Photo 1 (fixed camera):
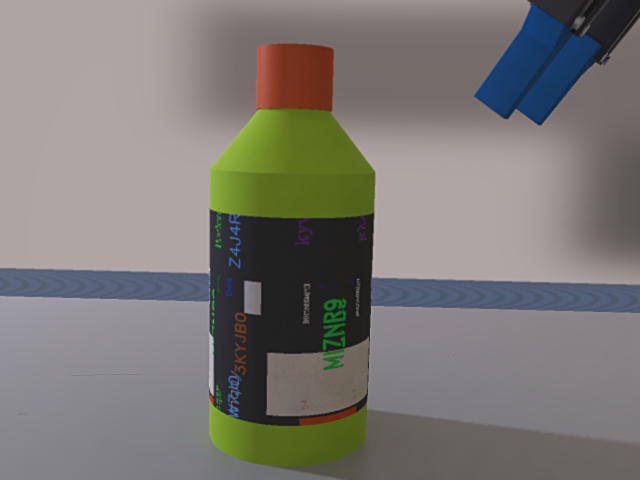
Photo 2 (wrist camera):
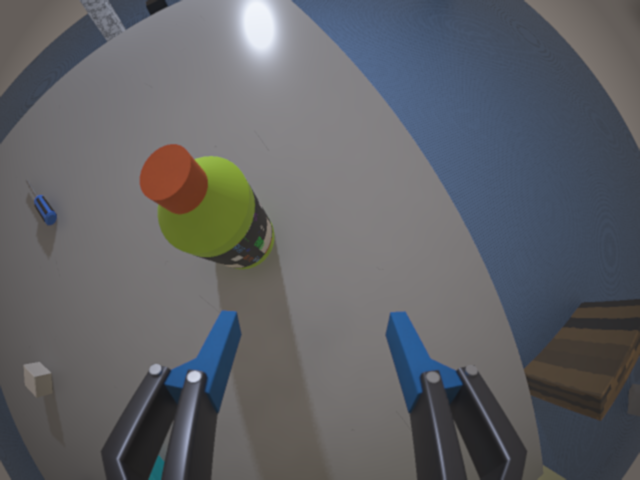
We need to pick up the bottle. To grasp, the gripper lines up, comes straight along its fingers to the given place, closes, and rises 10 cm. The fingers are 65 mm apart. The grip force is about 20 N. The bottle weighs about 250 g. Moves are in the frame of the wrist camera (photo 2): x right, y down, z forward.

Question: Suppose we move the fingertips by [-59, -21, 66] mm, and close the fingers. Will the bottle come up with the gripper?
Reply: No

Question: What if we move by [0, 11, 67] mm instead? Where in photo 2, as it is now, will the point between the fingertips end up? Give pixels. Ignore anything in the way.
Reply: [315, 310]

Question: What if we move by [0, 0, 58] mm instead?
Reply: [315, 297]

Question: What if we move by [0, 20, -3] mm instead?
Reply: [313, 370]

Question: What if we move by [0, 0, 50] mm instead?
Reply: [315, 300]

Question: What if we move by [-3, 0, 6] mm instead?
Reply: [308, 321]

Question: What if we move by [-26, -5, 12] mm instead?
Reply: [259, 306]

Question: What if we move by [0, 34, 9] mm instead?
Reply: [314, 383]
